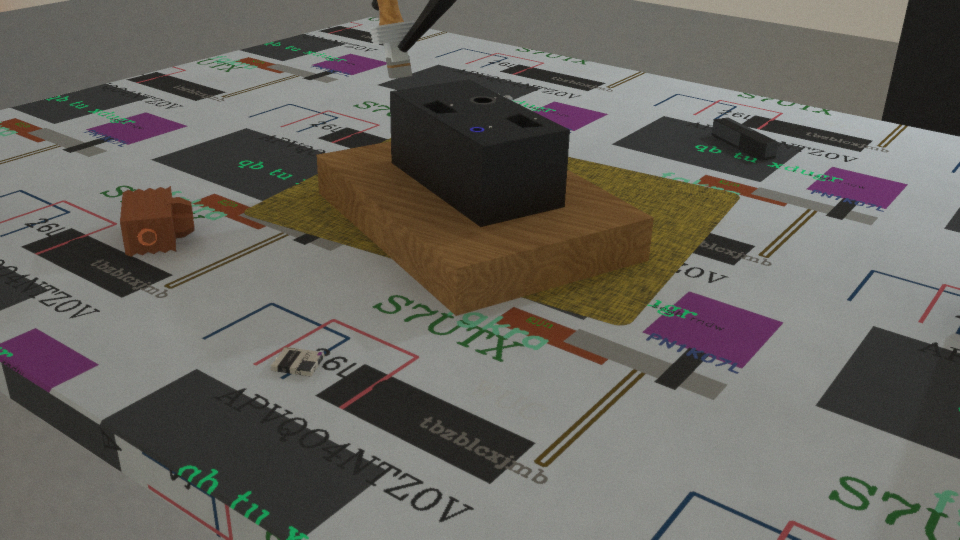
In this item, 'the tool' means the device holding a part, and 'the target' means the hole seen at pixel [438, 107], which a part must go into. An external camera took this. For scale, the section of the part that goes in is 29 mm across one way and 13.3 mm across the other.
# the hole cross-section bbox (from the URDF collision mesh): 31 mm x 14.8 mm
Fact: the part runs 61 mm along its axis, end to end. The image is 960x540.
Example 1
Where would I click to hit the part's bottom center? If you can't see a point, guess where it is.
(400, 77)

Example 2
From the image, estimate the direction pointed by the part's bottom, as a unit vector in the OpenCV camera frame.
[0.15, 0.96, 0.25]

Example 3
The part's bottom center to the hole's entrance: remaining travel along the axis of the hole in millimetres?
24.7 mm

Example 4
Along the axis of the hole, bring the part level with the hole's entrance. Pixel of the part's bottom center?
(400, 110)

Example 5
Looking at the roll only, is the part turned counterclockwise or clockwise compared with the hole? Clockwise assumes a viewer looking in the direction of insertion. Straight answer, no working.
clockwise

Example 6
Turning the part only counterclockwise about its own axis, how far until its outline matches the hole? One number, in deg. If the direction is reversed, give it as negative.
17

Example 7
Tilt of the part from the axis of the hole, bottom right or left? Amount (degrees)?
right, 9°

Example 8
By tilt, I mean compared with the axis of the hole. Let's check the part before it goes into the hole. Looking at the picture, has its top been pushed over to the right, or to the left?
Left

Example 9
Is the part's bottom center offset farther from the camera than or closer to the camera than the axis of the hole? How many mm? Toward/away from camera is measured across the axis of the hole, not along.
Can't tell exactly from this view: probably between 14.0 mm closer and 4.0 mm closer. I'd look again from closer, or from another side.

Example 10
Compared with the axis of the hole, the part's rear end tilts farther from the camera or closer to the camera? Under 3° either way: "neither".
farther
